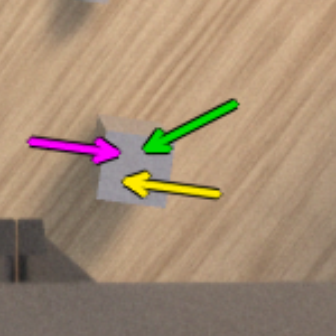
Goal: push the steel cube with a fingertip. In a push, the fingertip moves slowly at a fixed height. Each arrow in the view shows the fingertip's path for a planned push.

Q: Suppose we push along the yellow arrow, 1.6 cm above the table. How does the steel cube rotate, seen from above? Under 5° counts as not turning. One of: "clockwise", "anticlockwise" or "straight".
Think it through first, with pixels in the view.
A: The push goes from (217, 194) to (127, 181).
In the view, it goes mostly left.
The center of mass is at (130, 158).
The push's line passes below the center of mass.
Pushing left, below the center of mass, turns it clockwise.
Answer: clockwise
